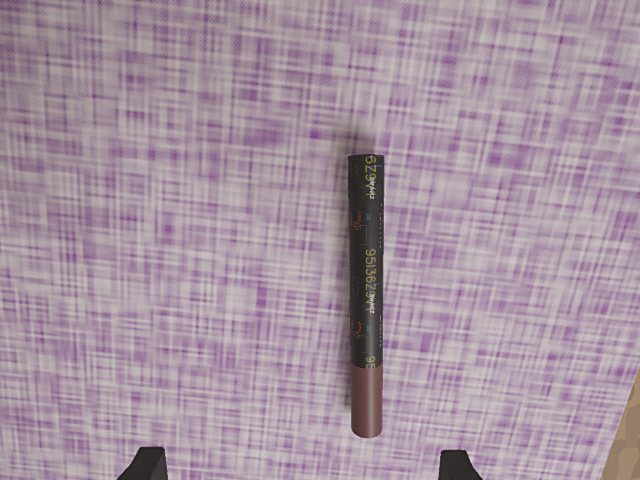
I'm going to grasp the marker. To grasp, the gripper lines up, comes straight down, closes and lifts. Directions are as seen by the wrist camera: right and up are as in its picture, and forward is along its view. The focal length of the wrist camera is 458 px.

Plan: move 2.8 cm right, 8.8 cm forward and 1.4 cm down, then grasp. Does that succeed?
Yes

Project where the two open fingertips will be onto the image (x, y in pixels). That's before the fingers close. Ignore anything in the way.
[275, 413] and [447, 414]

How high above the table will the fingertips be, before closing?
0.3 cm

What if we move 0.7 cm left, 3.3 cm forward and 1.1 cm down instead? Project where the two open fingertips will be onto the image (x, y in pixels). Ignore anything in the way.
[177, 455] and [400, 458]

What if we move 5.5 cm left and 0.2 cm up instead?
[4, 462] and [274, 465]

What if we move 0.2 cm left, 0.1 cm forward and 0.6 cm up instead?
[164, 450] and [432, 453]

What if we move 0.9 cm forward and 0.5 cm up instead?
[175, 442] and [431, 445]

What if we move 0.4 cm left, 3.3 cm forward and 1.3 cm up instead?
[185, 397] and [408, 399]

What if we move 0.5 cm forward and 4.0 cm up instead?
[172, 347] and [434, 349]
